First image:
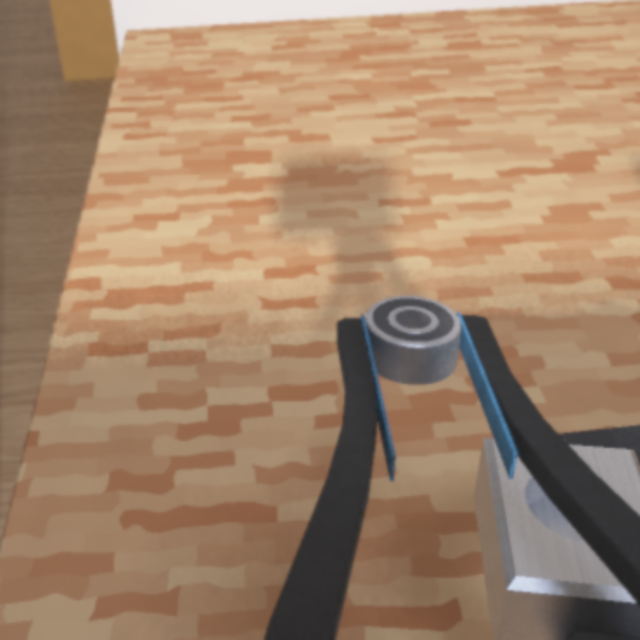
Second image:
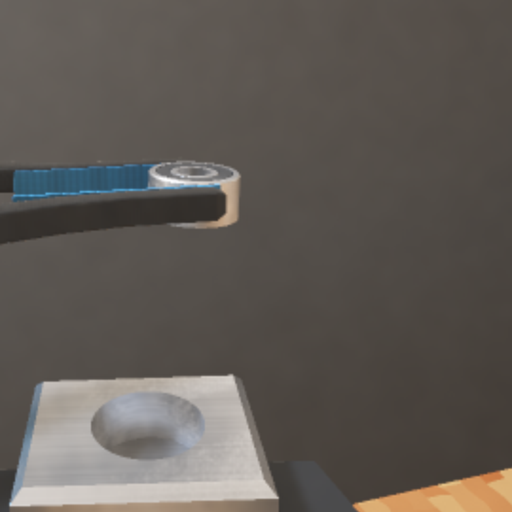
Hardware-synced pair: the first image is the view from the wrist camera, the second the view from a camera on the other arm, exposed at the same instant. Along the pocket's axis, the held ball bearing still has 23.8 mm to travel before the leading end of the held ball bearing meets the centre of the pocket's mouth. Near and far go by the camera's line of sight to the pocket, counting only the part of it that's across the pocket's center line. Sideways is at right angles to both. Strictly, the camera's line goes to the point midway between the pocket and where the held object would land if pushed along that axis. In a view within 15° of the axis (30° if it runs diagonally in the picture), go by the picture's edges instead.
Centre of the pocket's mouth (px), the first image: (574, 502)
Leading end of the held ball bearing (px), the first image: (410, 356)
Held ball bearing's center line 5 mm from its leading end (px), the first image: (411, 335)
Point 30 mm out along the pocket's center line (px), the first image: (604, 381)
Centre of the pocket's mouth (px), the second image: (147, 423)
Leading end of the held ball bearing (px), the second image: (192, 213)
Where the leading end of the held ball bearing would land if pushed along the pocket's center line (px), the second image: (195, 326)
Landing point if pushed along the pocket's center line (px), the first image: (401, 447)
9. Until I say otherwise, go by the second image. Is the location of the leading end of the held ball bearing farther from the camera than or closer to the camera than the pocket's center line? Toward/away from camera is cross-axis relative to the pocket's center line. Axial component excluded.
Farther
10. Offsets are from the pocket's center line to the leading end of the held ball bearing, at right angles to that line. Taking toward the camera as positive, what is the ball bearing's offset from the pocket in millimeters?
-32.8 mm
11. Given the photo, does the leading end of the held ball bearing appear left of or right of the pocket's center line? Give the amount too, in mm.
Right, 9.1 mm
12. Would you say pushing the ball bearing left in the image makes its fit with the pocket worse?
No
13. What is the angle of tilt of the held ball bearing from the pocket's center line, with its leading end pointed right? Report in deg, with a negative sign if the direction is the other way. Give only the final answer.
-3.6
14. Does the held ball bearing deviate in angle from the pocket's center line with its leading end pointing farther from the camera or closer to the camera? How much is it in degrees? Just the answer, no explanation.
Closer, 0.6 deg
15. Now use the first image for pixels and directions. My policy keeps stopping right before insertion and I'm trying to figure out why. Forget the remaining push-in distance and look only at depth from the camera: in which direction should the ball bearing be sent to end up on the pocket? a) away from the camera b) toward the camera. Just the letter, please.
b
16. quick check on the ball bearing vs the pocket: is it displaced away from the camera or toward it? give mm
away from the camera, 3.5 mm
